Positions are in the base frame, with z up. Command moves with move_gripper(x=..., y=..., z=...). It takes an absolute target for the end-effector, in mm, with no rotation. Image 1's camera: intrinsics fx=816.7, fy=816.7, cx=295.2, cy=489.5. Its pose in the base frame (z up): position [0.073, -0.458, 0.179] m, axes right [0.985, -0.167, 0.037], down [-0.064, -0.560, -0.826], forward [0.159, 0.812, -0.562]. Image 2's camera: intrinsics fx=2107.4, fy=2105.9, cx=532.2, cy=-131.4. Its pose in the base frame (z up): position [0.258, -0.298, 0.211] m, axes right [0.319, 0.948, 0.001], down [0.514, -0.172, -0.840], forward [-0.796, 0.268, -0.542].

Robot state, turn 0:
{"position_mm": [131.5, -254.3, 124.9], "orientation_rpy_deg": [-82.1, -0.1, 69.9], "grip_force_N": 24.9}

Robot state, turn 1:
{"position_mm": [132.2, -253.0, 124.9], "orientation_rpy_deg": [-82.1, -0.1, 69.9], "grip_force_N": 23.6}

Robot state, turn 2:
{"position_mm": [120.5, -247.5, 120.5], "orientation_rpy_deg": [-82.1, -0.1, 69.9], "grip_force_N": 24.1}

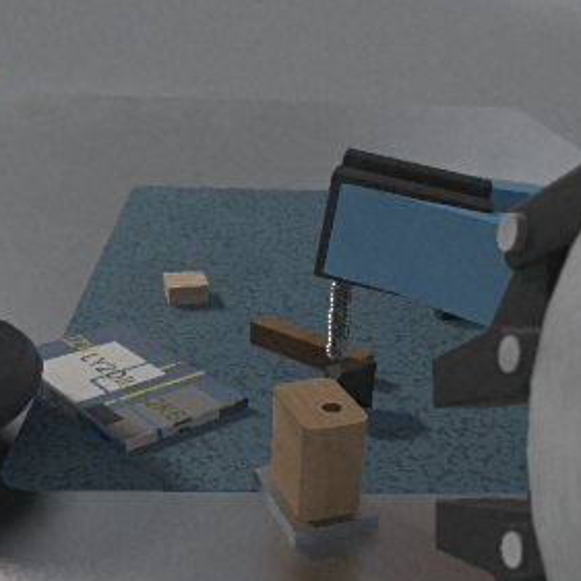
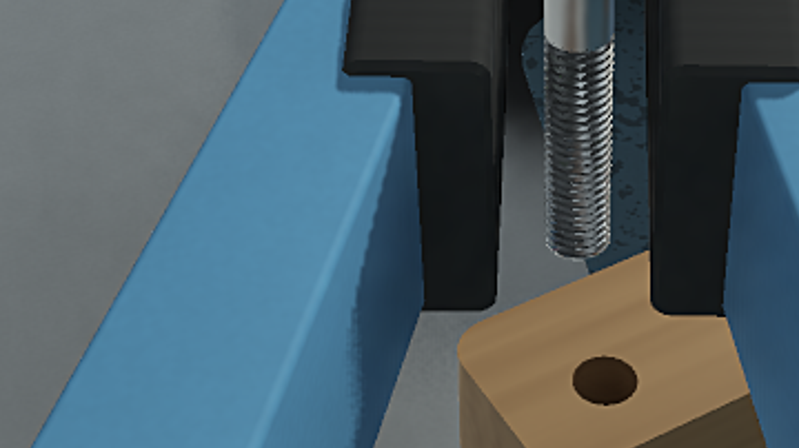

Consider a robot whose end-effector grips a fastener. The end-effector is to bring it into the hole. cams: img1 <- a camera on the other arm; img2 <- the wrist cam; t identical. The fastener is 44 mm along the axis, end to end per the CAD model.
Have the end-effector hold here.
move_gripper(x=120.5, y=-247.5, z=120.5)
